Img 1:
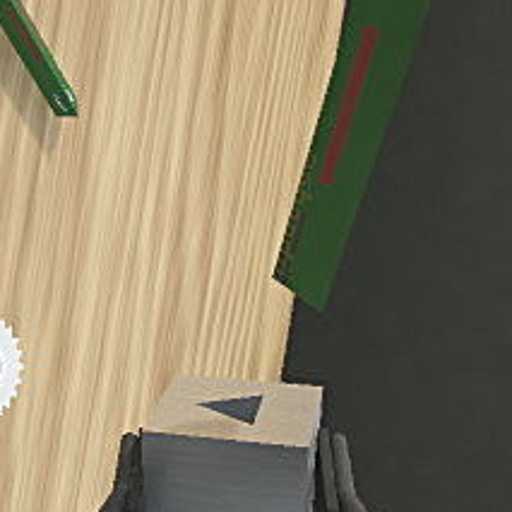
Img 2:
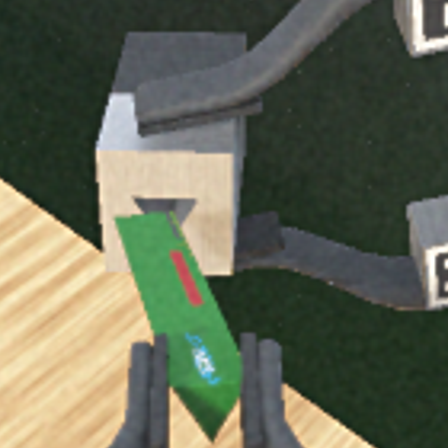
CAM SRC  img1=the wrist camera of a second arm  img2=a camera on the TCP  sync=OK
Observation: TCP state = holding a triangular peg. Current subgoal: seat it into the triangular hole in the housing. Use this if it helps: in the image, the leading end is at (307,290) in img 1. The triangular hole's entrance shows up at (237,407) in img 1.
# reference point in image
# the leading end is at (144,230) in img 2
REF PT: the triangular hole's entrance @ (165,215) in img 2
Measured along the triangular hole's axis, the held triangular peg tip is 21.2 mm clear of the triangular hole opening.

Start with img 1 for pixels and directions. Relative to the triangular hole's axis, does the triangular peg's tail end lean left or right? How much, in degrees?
Right, 12°

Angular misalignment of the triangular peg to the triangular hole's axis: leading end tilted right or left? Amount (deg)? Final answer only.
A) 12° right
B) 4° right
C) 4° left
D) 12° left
D

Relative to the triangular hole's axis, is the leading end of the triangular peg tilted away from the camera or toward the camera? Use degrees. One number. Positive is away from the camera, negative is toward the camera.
16

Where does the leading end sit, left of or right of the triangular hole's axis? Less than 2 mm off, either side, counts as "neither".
Right

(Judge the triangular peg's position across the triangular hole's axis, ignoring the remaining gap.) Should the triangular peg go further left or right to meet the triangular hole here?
left

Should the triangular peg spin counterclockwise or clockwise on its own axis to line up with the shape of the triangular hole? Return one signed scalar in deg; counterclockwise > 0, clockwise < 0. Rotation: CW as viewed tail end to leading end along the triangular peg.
0
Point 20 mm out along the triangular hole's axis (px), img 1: (241,294)
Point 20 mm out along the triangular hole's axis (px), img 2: (154,276)
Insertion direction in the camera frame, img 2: [0.10, -0.71, 0.70]
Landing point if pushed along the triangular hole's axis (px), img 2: (156,166)
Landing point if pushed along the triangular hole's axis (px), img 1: (298,410)
